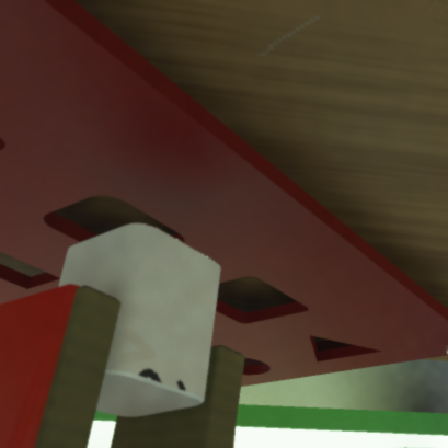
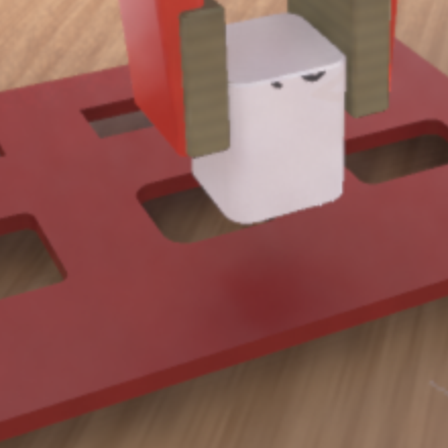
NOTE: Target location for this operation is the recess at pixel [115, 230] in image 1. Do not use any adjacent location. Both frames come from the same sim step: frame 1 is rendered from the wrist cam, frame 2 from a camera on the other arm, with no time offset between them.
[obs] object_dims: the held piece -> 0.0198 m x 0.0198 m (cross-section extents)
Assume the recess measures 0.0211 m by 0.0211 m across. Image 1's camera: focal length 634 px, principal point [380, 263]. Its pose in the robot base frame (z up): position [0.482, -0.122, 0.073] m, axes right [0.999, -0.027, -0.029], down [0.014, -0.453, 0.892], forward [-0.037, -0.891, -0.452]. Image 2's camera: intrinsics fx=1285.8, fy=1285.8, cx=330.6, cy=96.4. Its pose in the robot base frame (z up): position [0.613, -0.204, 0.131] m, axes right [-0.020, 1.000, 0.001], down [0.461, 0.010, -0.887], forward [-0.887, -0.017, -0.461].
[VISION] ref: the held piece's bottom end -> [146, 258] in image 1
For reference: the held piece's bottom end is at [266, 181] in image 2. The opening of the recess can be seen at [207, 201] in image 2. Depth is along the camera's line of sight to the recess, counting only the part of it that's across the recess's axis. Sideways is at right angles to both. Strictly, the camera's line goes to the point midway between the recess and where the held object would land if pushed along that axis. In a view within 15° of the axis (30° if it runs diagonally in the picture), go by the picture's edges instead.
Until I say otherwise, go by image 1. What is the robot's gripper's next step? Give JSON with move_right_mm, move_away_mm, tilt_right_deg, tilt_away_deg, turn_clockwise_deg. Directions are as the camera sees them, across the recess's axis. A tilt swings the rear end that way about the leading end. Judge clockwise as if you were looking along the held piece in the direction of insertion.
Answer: {"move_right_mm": -6.3, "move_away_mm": 15.8, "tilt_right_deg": -1, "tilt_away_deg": 2, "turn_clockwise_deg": 0}
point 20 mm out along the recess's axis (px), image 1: [91, 325]
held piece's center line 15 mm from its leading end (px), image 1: [131, 340]
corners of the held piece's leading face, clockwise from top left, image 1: [62, 249], [141, 218], [226, 267], [151, 290]
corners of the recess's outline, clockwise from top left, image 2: [128, 188], [238, 160], [289, 216], [172, 248]
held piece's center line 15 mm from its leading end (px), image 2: [265, 100]
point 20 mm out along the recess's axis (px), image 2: [202, 99]
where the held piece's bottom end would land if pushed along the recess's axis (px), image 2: [268, 243]
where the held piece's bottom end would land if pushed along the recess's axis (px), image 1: [159, 200]
